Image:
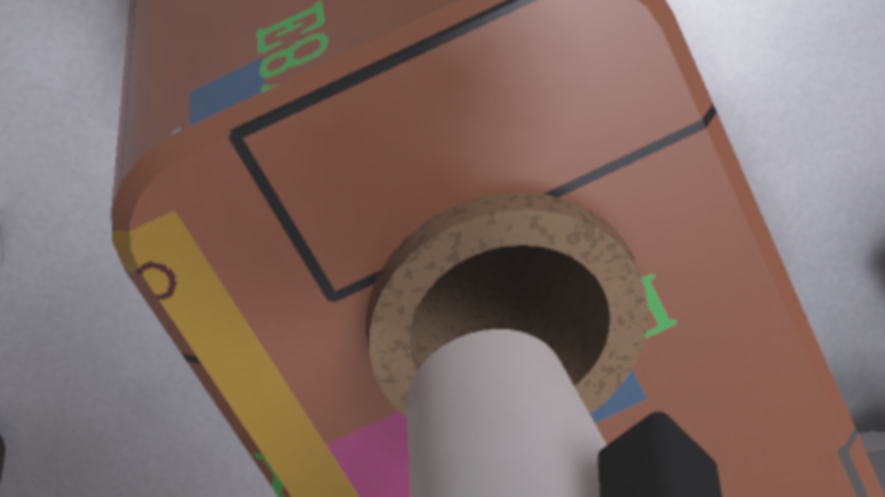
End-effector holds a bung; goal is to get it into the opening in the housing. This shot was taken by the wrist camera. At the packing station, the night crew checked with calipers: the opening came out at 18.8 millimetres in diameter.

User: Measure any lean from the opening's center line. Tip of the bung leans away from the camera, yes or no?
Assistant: No
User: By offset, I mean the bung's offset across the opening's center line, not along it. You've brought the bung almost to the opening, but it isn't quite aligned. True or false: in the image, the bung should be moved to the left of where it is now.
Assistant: False
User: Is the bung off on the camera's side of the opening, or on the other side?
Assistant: the camera's side
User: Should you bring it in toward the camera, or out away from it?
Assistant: Out away from it
